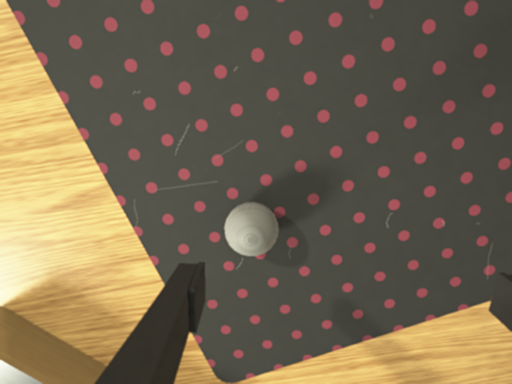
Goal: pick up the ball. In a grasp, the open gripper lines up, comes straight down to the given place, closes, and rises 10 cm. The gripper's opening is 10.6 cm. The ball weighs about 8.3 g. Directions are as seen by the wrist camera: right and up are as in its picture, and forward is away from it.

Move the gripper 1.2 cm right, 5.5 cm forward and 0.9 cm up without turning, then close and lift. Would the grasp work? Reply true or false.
false

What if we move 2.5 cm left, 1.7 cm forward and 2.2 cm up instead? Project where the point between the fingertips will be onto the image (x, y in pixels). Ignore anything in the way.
(277, 223)

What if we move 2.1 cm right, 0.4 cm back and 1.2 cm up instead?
(410, 256)

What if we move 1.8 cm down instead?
(348, 335)

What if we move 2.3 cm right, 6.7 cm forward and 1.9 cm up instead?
(355, 220)

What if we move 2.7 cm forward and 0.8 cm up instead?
(331, 250)

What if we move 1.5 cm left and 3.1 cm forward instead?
(297, 266)

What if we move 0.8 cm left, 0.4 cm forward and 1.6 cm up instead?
(324, 240)
